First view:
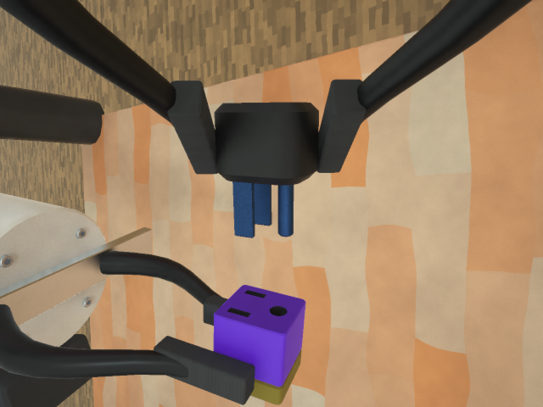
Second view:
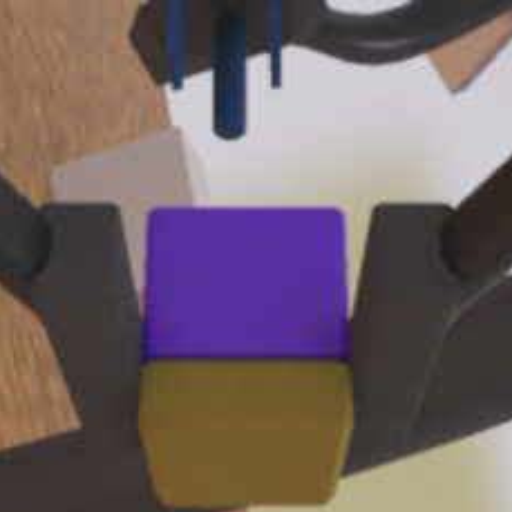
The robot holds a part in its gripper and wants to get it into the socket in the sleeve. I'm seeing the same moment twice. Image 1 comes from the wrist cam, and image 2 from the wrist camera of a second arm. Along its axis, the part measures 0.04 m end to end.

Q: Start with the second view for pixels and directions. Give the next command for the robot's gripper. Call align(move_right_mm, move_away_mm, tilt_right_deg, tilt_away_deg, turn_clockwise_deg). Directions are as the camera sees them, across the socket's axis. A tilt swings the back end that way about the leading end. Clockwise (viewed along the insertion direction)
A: align(2.4, -0.1, 0, 4, -2)
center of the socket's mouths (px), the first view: (261, 306)
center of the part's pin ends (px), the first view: (268, 232)
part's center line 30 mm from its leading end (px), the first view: (267, 136)
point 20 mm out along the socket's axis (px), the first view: (264, 250)
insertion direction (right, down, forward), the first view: [-0.05, 0.96, 0.28]
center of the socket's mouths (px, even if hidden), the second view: (245, 269)
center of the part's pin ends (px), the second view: (227, 102)
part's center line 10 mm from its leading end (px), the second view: (227, 38)
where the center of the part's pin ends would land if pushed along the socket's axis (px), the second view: (226, 269)
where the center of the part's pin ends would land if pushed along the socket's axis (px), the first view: (264, 303)
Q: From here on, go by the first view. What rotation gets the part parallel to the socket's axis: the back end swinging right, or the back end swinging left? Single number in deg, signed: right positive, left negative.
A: 4
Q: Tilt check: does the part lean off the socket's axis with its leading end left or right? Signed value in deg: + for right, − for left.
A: 4
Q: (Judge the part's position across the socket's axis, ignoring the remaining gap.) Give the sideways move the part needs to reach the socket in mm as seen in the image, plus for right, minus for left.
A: -1 mm
